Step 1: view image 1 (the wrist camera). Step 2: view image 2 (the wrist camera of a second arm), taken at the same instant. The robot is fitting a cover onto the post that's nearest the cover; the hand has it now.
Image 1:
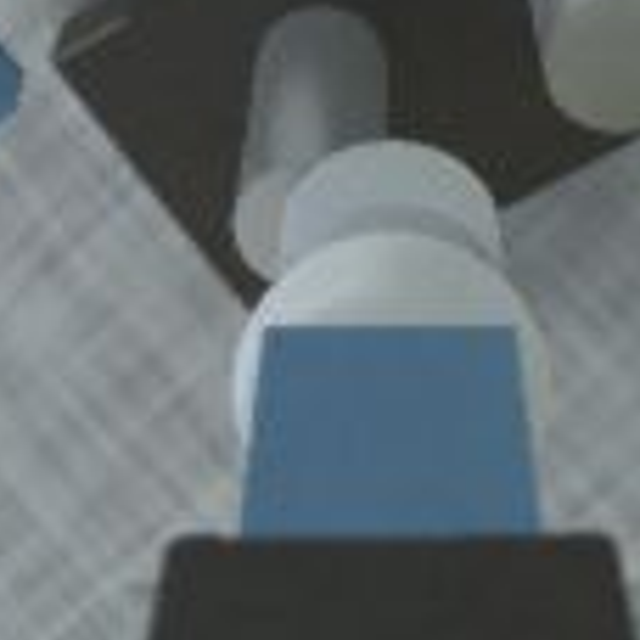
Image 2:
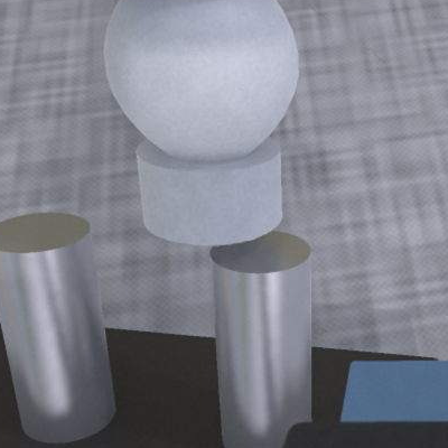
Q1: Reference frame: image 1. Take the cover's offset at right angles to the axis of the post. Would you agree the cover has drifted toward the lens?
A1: Yes

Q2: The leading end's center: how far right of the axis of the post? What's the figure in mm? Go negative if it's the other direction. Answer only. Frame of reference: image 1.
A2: 8.8

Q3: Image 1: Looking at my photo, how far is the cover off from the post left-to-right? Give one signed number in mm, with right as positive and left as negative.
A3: +8.8 mm

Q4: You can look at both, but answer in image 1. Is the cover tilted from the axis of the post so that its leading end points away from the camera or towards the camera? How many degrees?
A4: 0°

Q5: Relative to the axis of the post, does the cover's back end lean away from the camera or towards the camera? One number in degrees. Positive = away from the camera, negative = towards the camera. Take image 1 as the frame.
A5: 0
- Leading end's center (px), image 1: (390, 232)
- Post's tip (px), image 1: (310, 228)
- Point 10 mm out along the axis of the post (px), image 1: (306, 280)
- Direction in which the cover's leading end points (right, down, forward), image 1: [0.00, -0.38, 0.92]
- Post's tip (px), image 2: (260, 250)
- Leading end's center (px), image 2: (214, 218)
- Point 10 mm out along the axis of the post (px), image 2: (259, 196)
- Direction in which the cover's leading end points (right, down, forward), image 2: [-0.06, 0.89, 0.45]
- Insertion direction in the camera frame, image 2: [-0.06, 0.89, 0.45]
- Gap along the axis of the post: 4.2 mm
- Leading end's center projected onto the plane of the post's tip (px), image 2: (215, 240)
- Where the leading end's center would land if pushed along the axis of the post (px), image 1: (390, 211)

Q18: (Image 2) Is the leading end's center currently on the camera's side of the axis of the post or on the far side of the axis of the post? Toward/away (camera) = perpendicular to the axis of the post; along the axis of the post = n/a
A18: Far side
